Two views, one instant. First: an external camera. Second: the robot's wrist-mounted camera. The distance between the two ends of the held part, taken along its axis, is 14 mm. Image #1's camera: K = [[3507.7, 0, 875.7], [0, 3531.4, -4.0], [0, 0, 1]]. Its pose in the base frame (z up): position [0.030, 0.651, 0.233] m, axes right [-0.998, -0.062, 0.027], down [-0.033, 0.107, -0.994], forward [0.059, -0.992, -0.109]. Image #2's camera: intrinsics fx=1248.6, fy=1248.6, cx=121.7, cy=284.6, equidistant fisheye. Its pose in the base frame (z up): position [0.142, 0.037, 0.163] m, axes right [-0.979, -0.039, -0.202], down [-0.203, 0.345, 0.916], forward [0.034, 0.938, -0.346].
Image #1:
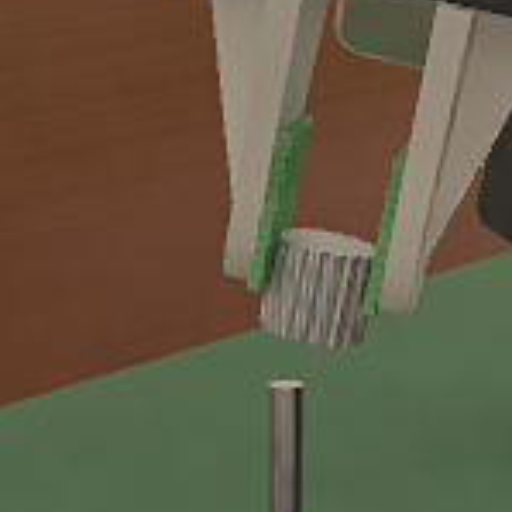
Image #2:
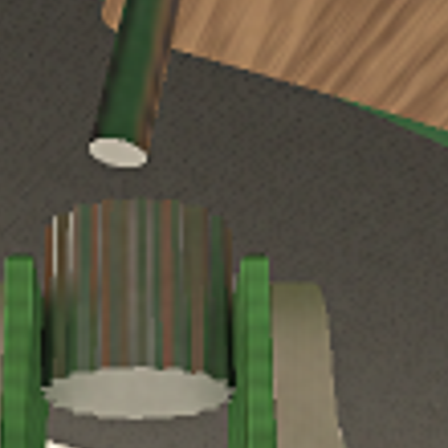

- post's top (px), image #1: [286, 384]
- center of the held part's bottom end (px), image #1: [310, 331]
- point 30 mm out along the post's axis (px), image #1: [287, 187]
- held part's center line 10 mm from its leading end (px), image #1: [324, 267]
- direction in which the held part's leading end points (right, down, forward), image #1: [-0.22, 0.97, 0.11]
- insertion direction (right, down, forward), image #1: [-0.03, 0.99, 0.11]
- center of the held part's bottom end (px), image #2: [138, 235]
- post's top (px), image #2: [117, 153]
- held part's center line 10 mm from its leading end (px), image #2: [137, 348]
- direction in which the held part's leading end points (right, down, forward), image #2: [0.00, -0.94, 0.35]
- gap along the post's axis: 0.80 cm
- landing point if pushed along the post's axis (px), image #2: [156, 153]
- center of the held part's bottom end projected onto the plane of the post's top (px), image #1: [310, 383]
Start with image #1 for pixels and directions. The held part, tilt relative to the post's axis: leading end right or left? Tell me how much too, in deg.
left, 11°
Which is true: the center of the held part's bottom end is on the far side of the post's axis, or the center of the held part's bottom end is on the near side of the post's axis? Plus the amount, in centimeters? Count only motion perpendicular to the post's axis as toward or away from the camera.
far side, 0.07 cm
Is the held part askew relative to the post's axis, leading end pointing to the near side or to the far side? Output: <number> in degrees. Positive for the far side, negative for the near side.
2
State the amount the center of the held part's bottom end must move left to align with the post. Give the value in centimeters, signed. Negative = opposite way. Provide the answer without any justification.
0.36
